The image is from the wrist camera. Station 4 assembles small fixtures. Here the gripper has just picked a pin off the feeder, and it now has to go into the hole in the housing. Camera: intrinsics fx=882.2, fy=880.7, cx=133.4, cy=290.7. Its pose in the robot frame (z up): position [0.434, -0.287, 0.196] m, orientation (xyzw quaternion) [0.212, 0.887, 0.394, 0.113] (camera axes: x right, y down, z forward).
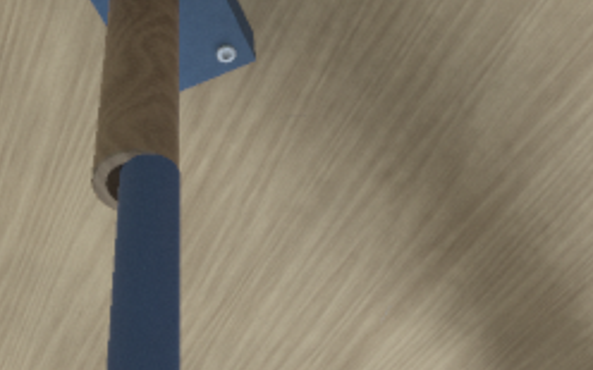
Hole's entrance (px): (134, 184)
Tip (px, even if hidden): (150, 172)
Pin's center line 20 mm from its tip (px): (147, 263)
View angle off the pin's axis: 41°
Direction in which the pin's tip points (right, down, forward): [0.04, -0.75, 0.66]

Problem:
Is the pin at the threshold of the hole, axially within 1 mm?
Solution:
No
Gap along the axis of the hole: 4 mm
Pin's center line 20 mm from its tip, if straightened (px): (147, 263)
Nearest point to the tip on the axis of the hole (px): (134, 201)
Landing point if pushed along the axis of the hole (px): (150, 155)

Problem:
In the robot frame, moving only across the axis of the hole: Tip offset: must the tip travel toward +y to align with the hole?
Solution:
Yes

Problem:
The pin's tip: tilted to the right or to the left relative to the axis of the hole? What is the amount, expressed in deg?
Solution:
0°

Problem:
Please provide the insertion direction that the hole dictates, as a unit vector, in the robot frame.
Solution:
[0.00, 0.00, -1.00]

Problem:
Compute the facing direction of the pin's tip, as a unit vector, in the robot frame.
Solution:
[0.00, 0.00, -1.00]

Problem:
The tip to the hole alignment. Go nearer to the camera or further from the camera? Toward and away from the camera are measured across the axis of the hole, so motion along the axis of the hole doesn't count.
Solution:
Further

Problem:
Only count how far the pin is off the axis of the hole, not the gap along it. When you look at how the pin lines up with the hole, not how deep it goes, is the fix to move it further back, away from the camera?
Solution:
Yes

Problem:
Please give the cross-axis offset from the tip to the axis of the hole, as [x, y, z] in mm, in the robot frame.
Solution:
[5.3, 4.4, 0.0]

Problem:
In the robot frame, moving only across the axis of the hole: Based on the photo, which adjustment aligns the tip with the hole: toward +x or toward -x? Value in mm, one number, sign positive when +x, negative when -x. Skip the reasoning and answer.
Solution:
5
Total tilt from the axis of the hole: 0°
